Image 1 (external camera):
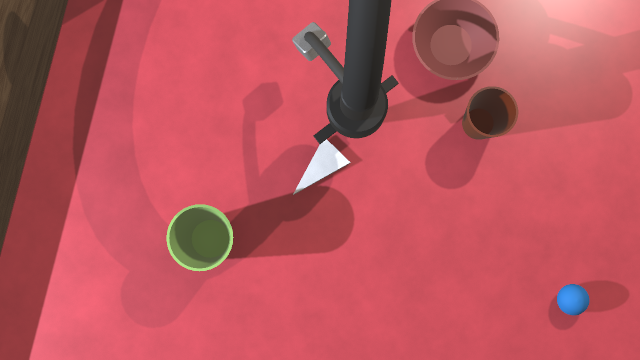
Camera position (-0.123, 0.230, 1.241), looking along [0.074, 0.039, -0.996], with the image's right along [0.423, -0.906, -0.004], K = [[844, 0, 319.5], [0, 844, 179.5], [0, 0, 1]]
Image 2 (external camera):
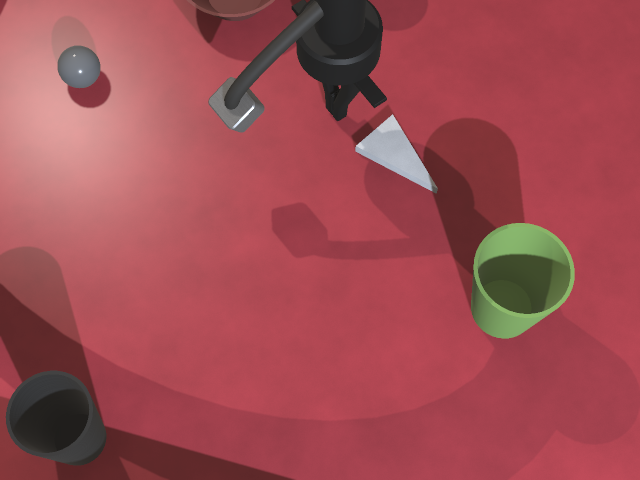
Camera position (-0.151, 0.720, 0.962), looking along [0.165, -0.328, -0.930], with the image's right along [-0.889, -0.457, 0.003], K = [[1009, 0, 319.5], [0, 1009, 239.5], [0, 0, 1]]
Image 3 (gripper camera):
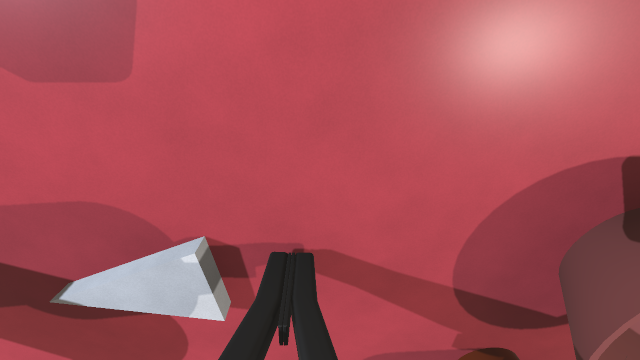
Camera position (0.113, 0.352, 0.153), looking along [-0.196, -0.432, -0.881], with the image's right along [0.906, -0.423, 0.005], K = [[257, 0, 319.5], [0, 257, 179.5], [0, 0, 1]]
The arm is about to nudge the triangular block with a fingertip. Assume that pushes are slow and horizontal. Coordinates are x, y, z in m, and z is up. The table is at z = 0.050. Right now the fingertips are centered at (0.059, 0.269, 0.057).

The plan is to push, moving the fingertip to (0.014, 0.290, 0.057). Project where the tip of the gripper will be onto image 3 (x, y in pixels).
(193, 261)

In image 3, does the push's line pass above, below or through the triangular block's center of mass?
Above it

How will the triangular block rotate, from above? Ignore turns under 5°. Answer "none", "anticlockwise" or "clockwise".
anticlockwise

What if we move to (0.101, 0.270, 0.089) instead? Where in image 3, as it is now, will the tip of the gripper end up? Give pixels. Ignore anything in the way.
(383, 290)
